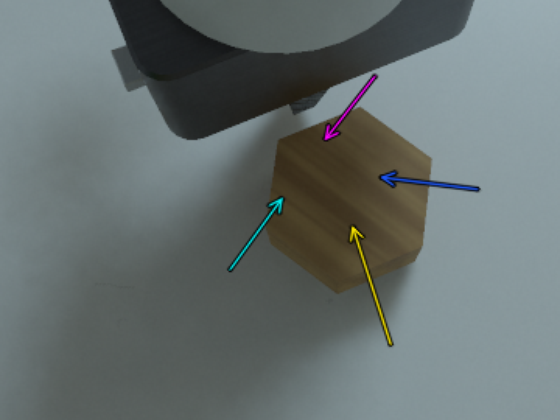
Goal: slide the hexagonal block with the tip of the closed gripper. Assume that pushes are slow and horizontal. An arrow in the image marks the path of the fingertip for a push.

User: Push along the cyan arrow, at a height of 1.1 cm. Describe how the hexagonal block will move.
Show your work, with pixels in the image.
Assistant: The push goes from [230, 269] to [281, 199].
In the image, it goes mostly up.
The center of mass is at [348, 202].
The push's line passes left of the center of mass.
Pushing up, left of the center of mass, turns it clockwise.
Answer: It slides, and turns clockwise by about 20° (seen from above).
